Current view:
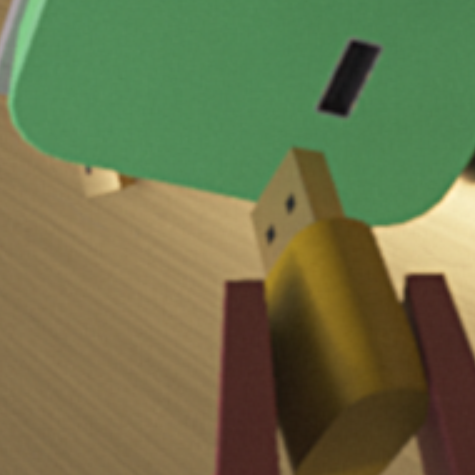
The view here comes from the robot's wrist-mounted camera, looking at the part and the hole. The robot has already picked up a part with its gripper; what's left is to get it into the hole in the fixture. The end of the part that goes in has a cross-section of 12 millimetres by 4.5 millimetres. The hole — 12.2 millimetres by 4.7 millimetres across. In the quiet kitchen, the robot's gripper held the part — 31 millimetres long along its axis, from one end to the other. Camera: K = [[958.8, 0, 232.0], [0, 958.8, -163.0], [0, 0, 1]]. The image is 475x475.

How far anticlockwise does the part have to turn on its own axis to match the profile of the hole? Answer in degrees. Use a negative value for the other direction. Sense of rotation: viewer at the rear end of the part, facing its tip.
3
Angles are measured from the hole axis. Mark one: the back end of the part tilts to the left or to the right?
right
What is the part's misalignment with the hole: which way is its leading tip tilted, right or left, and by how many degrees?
Left, 2 degrees
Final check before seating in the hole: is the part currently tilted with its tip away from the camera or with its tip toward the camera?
It is tilted with its tip 9° toward the camera.
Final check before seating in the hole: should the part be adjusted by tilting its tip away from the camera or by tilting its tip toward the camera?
It should be adjusted by tilting its tip 9° away from the camera.
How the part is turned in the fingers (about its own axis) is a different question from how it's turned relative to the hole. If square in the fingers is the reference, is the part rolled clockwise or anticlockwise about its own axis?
clockwise
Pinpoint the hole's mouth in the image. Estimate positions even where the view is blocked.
[348, 78]
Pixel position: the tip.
[286, 182]
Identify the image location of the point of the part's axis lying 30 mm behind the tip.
[361, 438]
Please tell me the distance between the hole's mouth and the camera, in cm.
13.6 cm
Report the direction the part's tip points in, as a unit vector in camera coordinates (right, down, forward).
[-0.19, -0.50, 0.85]
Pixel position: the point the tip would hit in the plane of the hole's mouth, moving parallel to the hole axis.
[266, 95]
